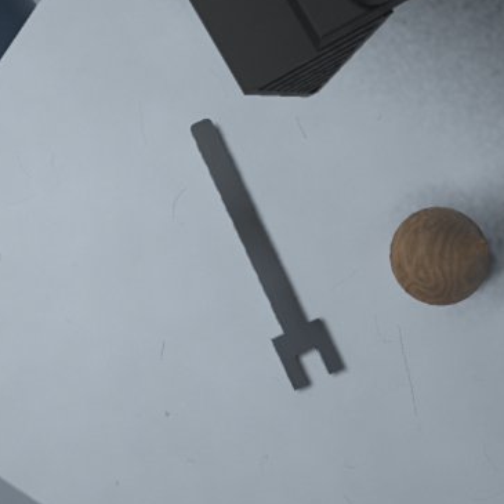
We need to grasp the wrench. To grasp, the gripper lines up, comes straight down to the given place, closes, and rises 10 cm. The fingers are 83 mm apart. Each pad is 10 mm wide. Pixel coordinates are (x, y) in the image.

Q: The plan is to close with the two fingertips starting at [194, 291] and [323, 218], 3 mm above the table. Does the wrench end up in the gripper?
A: Yes
